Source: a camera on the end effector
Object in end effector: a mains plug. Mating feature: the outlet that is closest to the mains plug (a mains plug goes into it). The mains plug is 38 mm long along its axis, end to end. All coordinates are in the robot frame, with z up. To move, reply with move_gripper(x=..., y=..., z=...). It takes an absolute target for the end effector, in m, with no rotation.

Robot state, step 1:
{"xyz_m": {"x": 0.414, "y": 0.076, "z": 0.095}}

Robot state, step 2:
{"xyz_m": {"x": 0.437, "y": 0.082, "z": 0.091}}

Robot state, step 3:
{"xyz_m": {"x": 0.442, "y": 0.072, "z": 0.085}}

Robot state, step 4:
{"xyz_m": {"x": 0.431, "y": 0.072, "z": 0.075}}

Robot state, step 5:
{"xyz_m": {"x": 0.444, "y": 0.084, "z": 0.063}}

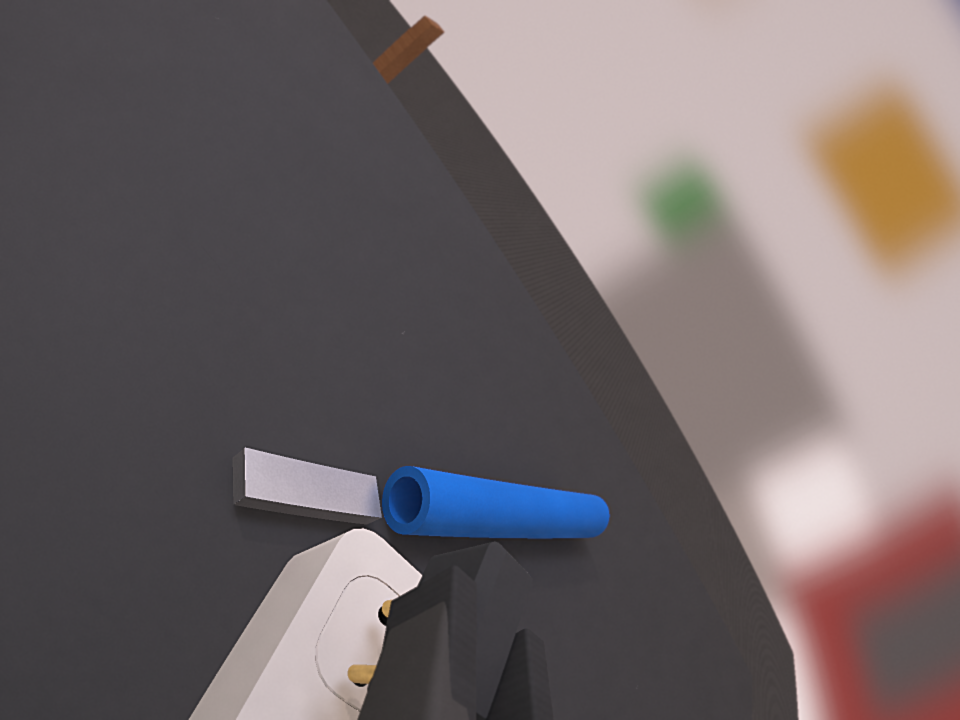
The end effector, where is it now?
{"x": 0.444, "y": 0.084, "z": 0.063}
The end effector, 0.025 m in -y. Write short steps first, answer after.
Now at {"x": 0.444, "y": 0.084, "z": 0.063}
Move by {"x": 0.000, "y": -0.025, "z": 0.000}
x: 0.444 + 0.000 = 0.444
y: 0.084 - 0.025 = 0.059
z: 0.063 + 0.000 = 0.063
Answer: move_gripper(x=0.444, y=0.059, z=0.063)
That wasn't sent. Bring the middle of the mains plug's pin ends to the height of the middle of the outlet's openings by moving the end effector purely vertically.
move_gripper(x=0.444, y=0.084, z=0.057)
